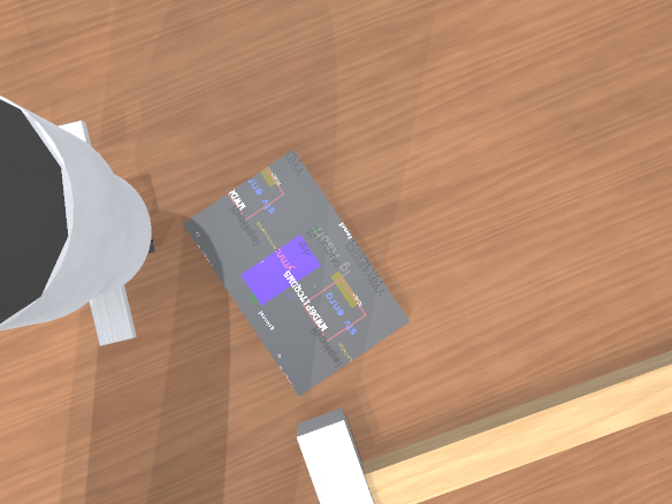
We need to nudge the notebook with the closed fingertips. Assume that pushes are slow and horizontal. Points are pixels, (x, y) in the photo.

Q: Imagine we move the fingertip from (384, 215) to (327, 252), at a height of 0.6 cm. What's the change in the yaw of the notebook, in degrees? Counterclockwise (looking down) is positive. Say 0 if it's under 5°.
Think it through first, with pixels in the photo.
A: In the photo, it goes mostly left.
The center of mass is at (296, 272).
The push's line passes through the center of mass.
Pushing left, through the center of mass, slides it with almost no turn.
Answer: 0
